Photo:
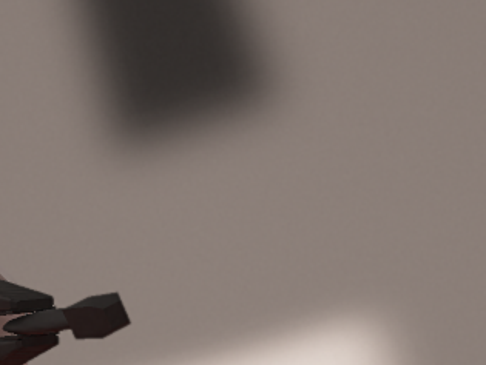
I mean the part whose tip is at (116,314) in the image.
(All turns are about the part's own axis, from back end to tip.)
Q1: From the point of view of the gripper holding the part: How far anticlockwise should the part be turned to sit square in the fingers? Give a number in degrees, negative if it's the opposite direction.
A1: +18.3
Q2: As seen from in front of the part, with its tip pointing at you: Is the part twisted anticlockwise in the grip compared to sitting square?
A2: yes
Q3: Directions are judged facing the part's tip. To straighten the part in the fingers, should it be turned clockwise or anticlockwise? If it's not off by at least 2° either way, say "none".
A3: clockwise
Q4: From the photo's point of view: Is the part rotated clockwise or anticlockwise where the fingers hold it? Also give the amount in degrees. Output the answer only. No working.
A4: anticlockwise, 18.3°
